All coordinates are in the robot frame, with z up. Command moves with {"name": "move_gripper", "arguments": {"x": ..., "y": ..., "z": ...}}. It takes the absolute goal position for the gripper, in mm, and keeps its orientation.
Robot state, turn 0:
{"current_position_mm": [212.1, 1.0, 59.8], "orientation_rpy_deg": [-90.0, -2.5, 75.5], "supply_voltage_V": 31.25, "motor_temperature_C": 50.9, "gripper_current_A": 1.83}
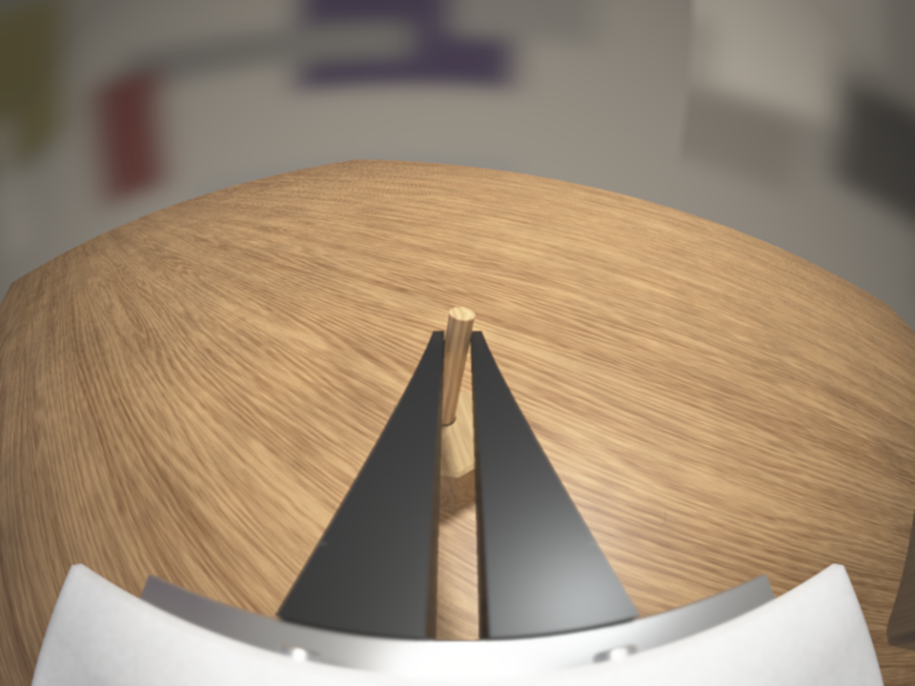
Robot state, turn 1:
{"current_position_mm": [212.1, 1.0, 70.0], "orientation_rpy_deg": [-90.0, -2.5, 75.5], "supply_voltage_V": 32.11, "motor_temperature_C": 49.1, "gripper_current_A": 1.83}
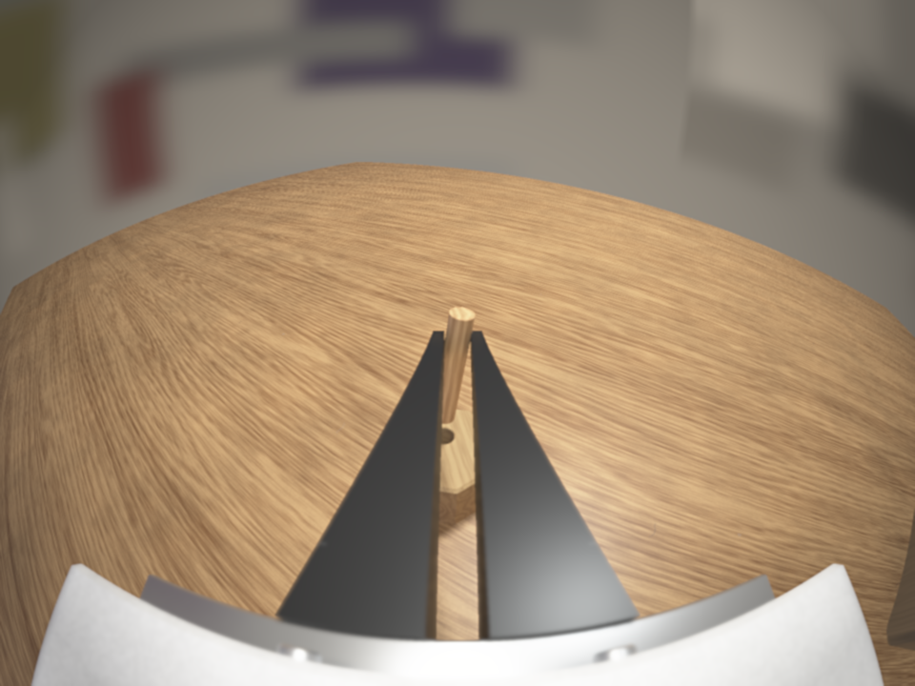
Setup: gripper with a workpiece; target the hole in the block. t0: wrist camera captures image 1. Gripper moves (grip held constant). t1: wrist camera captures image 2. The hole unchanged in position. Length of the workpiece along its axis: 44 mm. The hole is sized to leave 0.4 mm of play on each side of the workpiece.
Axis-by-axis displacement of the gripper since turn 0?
[0.0, 0.0, 10.2]

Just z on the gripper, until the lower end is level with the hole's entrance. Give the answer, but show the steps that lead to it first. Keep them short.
Now at [212.1, 1.0, 70.0]
Move by [0.0, 0.0, -10.7]
x: 212.1 + 0.0 = 212.1
y: 1.0 + 0.0 = 1.0
z: 70.0 - 10.7 = 59.3
So: {"name": "move_gripper", "arguments": {"x": 212.1, "y": 1.0, "z": 59.3}}

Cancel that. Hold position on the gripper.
{"name": "move_gripper", "arguments": {"x": 212.1, "y": 1.0, "z": 70.0}}
